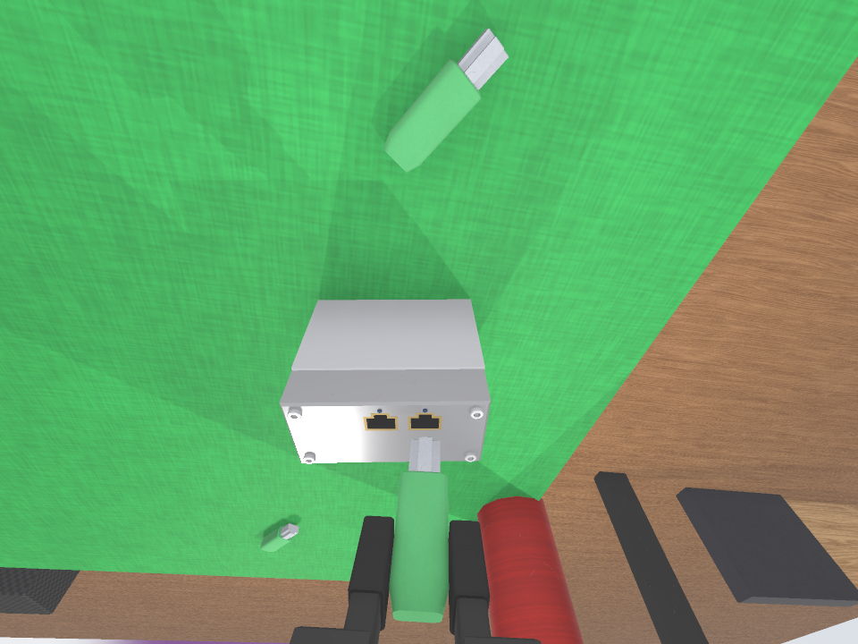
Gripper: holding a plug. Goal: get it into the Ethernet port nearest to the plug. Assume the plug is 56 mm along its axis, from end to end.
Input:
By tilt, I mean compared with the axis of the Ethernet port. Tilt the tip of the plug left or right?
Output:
Left
